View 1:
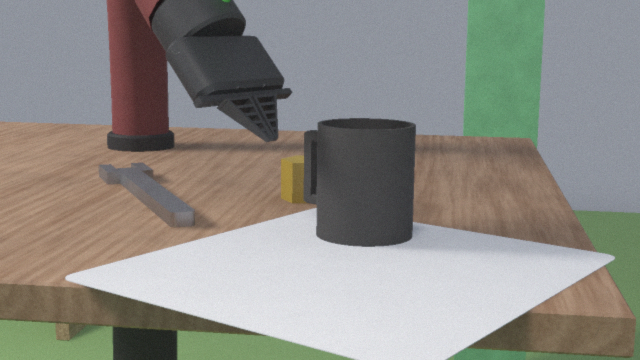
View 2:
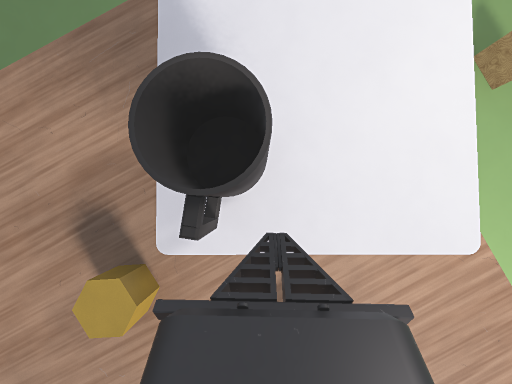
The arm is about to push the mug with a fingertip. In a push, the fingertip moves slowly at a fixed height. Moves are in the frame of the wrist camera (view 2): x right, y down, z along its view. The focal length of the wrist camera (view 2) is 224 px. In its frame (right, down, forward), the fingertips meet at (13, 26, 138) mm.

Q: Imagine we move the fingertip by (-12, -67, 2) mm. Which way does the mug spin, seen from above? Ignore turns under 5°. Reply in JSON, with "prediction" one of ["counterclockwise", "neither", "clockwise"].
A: {"prediction": "counterclockwise"}

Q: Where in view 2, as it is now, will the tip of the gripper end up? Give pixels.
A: (256, 127)

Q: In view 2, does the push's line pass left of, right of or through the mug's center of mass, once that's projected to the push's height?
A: Right of it

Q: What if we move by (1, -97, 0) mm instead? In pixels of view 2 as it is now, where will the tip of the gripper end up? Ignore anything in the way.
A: (277, 78)

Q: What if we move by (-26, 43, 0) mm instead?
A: (233, 304)

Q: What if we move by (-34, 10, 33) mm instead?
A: (227, 239)

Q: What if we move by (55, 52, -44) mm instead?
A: (417, 379)

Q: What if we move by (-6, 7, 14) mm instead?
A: (265, 240)

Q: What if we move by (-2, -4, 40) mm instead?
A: (268, 219)

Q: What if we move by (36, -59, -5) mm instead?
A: (338, 136)

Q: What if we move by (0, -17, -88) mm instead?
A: (311, 234)
